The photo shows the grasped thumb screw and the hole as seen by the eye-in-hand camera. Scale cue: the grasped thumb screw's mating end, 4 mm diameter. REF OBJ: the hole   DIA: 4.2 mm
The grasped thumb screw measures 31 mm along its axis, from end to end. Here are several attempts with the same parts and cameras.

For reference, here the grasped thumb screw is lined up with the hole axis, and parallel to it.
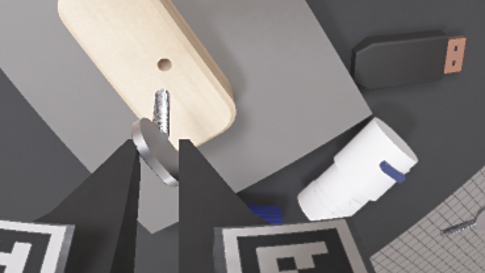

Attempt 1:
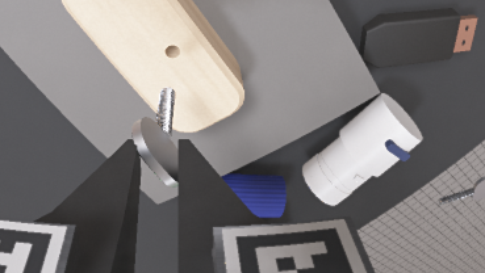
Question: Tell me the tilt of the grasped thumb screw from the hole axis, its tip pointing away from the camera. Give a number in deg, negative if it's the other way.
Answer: 7
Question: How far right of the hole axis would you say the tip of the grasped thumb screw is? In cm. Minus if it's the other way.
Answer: -0.10
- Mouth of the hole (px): [172, 51]

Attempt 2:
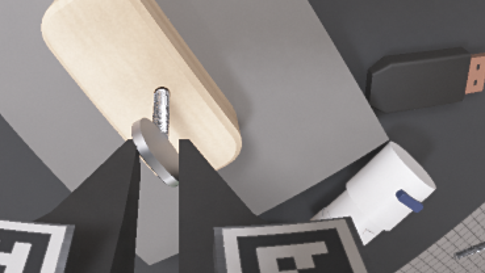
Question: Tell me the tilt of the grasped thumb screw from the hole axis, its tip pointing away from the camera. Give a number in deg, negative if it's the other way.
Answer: 0
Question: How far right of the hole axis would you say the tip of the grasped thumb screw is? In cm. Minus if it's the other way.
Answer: 0.00
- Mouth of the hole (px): [162, 93]

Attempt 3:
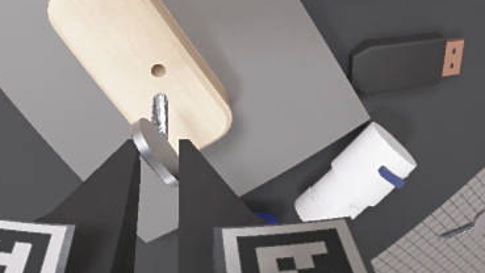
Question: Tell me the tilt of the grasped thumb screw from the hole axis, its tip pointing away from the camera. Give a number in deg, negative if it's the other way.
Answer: 2
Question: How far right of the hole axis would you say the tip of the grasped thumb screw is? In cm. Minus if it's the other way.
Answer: 0.07
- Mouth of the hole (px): [158, 70]

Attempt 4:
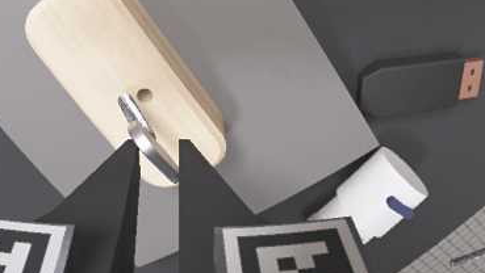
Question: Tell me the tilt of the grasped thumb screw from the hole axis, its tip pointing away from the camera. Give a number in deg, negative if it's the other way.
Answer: 6
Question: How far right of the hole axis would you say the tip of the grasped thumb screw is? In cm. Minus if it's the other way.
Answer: -0.47
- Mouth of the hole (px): [144, 95]

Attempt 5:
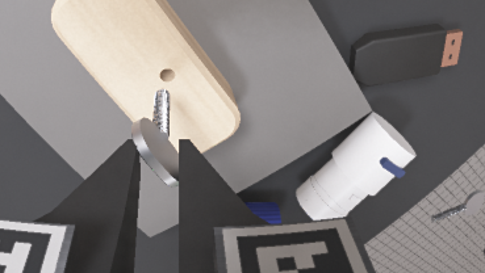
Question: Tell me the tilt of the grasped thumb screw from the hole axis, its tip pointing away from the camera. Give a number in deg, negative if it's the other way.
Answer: 4
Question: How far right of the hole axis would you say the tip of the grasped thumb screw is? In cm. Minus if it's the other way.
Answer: -0.18
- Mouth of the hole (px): [167, 75]

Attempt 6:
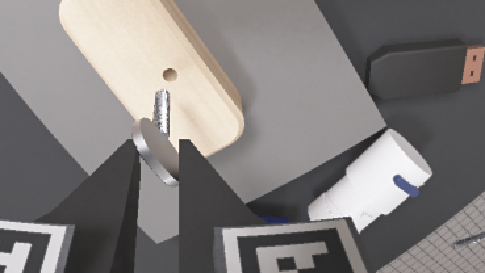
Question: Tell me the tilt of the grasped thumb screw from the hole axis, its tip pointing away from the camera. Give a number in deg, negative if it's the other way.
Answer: 1
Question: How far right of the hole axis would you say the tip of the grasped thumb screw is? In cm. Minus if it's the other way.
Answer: -0.13
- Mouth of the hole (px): [170, 75]

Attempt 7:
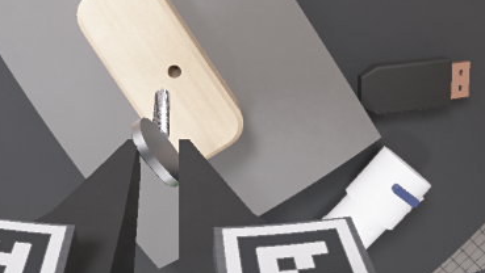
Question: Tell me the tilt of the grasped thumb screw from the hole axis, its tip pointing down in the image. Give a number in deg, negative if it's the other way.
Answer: -14
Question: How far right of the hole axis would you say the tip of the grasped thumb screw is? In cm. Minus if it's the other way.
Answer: -0.15
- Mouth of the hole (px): [174, 71]
